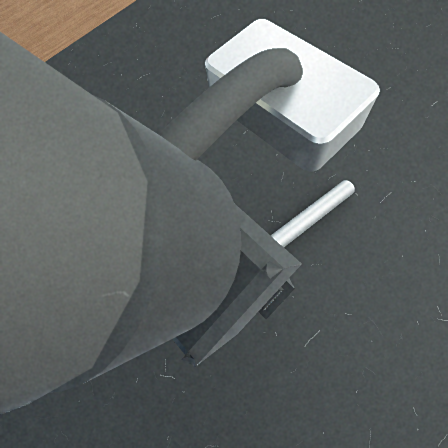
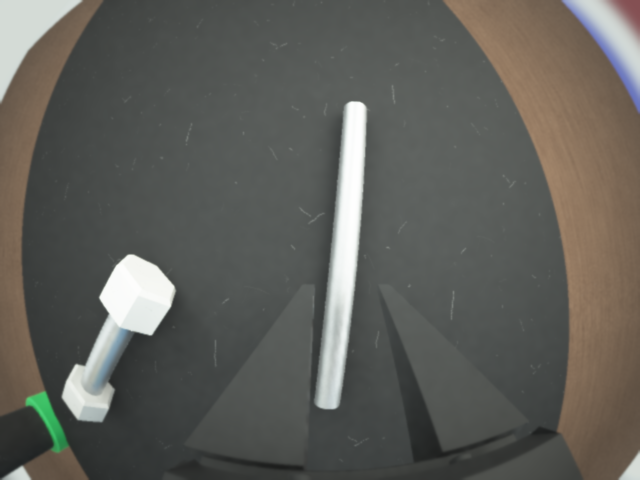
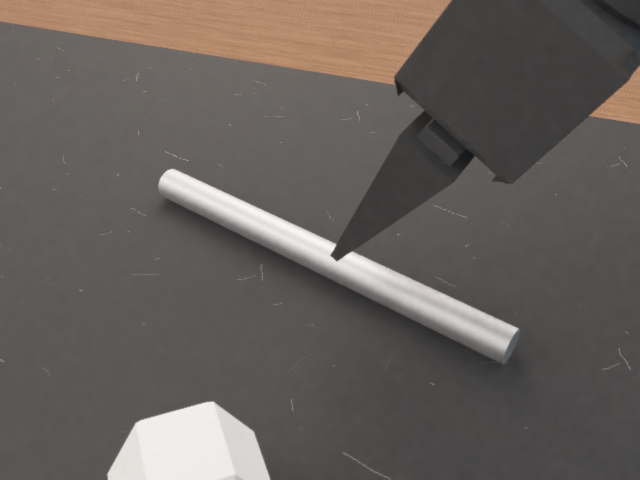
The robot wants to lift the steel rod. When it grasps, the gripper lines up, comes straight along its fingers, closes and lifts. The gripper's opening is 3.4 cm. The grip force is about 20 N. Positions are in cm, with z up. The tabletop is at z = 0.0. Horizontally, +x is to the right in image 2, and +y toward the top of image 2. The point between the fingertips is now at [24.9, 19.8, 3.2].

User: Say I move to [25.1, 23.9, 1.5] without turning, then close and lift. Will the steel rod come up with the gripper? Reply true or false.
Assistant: false

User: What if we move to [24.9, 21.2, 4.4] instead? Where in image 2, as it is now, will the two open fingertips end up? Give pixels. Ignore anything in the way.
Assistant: [313, 258] and [382, 259]

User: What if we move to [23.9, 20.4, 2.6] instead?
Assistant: [296, 275] and [357, 276]

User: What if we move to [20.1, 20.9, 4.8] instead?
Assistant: [217, 263] and [284, 265]
